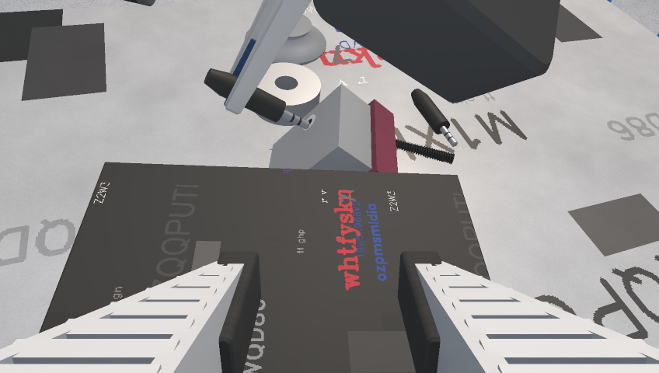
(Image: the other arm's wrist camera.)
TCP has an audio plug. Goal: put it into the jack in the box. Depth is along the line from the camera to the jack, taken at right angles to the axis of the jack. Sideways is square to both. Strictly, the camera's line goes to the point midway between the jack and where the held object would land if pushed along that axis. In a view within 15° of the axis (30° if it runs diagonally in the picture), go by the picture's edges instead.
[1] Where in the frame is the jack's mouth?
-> (309, 122)
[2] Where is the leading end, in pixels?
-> (307, 125)
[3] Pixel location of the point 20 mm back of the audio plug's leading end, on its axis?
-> (267, 105)
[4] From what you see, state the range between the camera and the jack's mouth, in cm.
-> 19.4 cm
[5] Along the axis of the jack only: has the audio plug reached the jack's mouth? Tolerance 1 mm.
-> yes
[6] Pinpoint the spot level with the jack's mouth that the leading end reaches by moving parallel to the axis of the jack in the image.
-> (308, 126)
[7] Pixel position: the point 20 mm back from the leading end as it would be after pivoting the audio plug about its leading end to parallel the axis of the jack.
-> (270, 100)
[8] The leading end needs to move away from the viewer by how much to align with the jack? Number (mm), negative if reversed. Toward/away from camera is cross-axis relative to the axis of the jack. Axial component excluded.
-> 1.6
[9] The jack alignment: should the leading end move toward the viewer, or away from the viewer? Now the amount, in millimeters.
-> 1.6 mm away
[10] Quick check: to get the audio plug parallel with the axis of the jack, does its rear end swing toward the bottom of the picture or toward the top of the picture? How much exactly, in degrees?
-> 7.0° up
